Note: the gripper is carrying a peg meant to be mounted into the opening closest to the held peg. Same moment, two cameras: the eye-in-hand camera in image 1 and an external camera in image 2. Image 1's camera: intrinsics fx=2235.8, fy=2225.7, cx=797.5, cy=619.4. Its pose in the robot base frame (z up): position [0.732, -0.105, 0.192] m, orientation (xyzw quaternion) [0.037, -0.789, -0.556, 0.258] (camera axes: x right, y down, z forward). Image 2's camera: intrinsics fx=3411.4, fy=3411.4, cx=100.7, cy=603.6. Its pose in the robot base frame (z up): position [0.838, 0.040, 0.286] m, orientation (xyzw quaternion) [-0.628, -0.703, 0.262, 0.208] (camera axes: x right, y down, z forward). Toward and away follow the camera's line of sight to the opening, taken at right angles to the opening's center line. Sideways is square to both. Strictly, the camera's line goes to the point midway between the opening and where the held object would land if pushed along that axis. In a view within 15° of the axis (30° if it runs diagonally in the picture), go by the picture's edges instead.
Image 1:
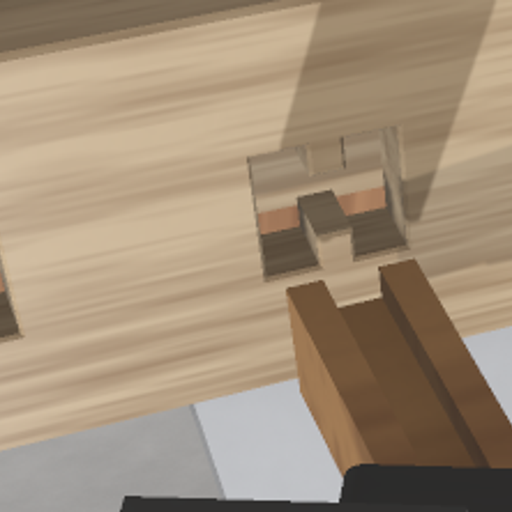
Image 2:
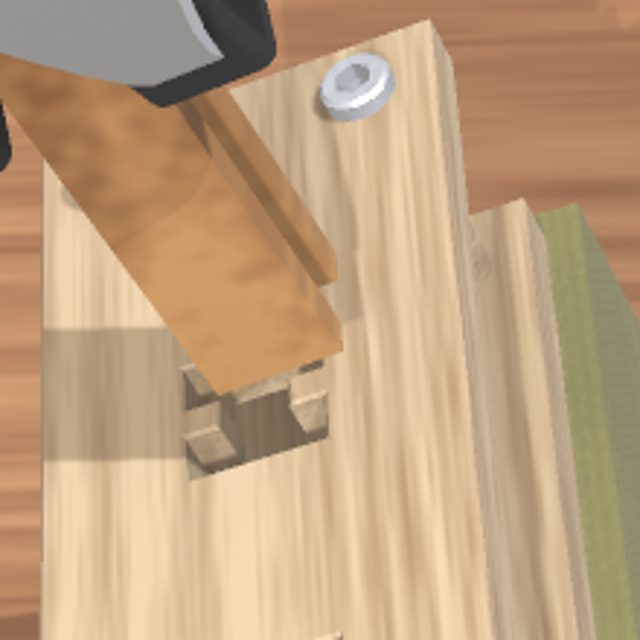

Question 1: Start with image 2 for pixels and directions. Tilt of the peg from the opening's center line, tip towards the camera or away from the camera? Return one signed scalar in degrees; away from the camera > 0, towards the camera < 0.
-1

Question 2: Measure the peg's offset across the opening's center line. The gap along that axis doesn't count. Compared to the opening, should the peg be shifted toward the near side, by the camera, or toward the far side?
Toward the far side, 2.6 mm.

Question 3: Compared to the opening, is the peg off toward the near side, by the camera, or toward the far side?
Toward the near side, 2.6 mm.

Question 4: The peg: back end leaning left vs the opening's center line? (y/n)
yes

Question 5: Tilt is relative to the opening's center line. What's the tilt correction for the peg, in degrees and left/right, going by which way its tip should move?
2° left

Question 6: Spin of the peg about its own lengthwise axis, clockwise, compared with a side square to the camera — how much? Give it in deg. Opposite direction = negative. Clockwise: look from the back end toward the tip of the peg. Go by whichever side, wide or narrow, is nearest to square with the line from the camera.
22

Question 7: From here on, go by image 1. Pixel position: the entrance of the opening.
(332, 204)

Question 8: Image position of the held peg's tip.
(356, 325)

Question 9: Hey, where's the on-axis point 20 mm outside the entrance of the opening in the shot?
(429, 389)

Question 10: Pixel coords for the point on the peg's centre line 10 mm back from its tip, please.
(404, 415)

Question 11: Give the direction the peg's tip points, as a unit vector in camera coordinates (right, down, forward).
[-0.43, -0.66, 0.62]

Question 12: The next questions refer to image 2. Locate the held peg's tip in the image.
(277, 323)

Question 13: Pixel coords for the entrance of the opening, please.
(252, 401)

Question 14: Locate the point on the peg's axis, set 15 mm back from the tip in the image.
(173, 174)

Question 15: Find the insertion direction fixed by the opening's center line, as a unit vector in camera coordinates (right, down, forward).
[0.43, 0.57, 0.70]

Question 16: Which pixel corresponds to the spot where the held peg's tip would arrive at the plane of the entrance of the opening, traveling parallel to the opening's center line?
(319, 390)

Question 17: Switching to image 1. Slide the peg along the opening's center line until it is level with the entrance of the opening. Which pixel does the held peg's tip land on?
(325, 263)
